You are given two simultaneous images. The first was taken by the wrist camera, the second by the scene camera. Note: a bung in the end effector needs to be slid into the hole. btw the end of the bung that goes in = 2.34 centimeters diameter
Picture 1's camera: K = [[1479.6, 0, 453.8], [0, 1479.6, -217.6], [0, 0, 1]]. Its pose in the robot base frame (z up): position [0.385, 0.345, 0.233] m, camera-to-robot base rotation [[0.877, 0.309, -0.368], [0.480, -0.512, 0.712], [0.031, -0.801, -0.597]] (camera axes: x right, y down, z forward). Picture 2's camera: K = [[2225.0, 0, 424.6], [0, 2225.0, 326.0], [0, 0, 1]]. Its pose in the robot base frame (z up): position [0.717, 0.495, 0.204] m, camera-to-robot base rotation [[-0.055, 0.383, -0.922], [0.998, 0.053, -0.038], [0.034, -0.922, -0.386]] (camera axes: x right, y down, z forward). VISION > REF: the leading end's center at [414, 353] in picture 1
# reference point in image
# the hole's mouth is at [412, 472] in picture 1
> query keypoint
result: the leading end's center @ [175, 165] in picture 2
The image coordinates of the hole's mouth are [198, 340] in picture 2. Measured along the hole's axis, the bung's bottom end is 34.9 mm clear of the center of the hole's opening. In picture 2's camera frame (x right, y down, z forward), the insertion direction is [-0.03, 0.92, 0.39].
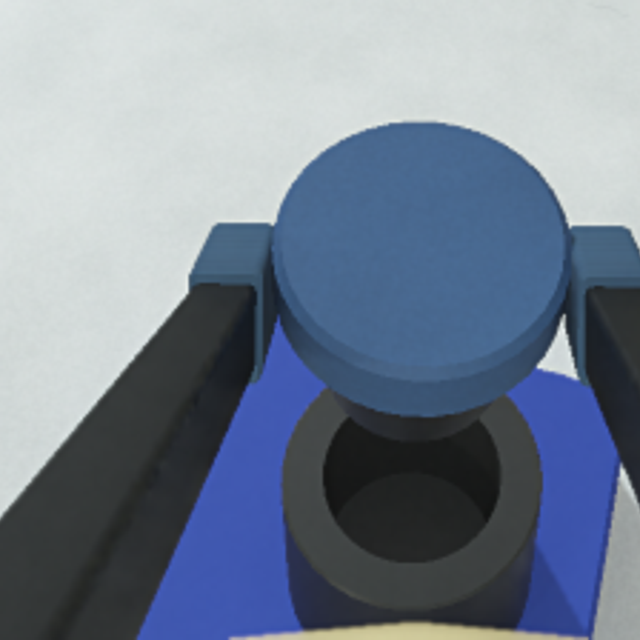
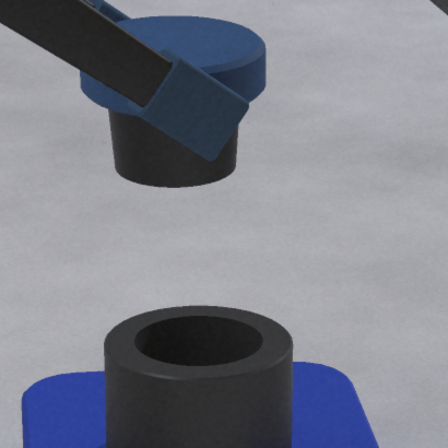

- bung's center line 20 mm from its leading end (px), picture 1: [422, 253]
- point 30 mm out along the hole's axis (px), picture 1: [415, 344]
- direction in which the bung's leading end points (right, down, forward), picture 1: [-0.06, 0.78, 0.62]
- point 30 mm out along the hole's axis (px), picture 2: [198, 189]
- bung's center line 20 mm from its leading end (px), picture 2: [173, 60]
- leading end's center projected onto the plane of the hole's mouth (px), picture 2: [177, 343]
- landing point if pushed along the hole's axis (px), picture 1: [410, 503]
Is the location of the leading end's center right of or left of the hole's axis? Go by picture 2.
left
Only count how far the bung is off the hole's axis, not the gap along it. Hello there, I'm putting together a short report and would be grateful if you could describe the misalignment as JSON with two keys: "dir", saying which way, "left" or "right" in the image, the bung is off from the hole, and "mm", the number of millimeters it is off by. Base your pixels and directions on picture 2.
{"dir": "left", "mm": 4.0}
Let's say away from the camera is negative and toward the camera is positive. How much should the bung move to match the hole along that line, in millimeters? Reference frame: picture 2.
-1.2 mm
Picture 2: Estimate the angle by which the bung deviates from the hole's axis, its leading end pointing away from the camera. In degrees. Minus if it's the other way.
+2
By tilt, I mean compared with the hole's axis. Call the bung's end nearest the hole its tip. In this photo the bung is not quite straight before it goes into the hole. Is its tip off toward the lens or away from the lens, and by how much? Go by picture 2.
Away from the lens, 2°
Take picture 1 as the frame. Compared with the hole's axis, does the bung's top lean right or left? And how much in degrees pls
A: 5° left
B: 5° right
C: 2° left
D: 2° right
D
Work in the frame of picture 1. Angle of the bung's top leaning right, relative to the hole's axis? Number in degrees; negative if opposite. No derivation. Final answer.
+2
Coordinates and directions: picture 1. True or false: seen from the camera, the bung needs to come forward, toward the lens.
False
